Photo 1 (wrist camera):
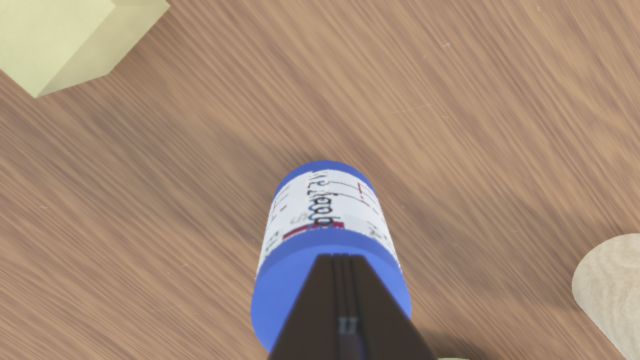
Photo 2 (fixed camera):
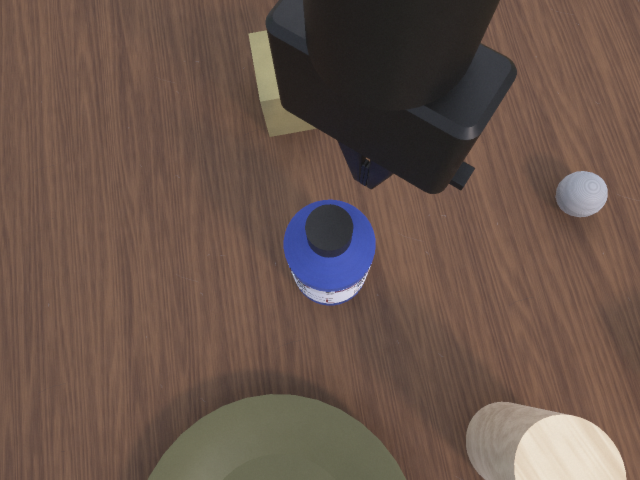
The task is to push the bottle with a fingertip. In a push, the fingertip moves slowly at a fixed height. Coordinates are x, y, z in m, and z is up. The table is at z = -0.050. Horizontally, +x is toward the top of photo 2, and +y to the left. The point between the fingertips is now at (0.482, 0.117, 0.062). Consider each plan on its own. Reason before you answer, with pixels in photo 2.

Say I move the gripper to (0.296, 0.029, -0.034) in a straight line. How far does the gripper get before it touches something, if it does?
Path of the gripper's tip: (364, 182) to (484, 473)
Height above the table: 0.112 m to 0.016 m
After 0.173 m, a finger hits the cylinder at (518, 444).
Answer: About 0.173 m

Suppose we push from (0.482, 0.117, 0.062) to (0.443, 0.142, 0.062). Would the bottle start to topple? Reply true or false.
Center of mass: (329, 255)
Path: (364, 182) to (324, 241)
The push is 0.112 m up, and the edge of the base is 0.030 m past the center of mass.
Tipping takes table friction over about 0.3, and most tables have more.
Answer: true

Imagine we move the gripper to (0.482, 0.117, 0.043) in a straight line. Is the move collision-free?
Path of the gripper's tip: (364, 182) to (362, 192)
Height above the table: 0.112 m to 0.093 m
Nothing is in the way.
Answer: Yes
